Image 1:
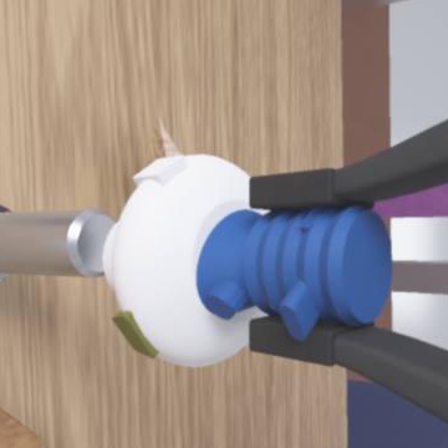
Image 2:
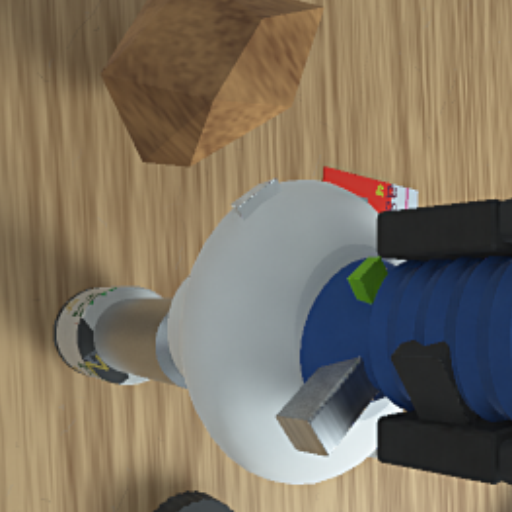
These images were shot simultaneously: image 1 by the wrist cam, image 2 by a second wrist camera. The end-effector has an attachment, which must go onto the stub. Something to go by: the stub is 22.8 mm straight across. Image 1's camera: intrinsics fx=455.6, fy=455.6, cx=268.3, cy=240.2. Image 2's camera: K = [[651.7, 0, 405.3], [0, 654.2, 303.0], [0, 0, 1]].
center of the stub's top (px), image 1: (100,243)
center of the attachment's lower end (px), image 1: (144,257)
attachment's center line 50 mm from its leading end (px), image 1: (268,262)
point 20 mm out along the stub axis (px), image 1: (148,243)
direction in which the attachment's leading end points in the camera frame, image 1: [-0.79, 0.00, 0.62]
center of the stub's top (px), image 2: (205,344)
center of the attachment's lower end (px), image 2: (226,327)
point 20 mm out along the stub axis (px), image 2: (242,348)
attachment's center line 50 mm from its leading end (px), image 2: (403,334)
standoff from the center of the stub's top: 16.6 mm
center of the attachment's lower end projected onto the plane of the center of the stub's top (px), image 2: (197,325)
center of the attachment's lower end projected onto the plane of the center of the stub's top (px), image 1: (105,256)
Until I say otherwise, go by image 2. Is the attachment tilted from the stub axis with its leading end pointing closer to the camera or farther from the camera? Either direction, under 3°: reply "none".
closer
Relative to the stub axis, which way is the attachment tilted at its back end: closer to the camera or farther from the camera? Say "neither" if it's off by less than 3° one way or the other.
farther
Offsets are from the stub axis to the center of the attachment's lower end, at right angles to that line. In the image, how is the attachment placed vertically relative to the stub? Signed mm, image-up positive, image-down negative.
+4.3 mm
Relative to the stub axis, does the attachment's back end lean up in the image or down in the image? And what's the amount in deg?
up, 1°
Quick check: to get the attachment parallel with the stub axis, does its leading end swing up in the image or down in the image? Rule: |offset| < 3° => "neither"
neither
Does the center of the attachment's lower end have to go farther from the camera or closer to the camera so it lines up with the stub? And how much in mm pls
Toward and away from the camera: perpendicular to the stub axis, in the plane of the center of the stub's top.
farther, 2.7 mm
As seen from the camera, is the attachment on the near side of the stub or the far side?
near
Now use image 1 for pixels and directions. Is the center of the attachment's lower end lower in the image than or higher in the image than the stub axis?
lower
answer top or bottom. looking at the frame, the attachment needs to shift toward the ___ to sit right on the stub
top
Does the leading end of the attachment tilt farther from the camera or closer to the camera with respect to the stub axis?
farther
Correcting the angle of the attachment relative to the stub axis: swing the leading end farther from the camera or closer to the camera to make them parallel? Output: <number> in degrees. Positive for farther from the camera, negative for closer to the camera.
-12
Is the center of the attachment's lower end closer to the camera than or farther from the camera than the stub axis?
farther
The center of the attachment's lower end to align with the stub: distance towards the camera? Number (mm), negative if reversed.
2.3
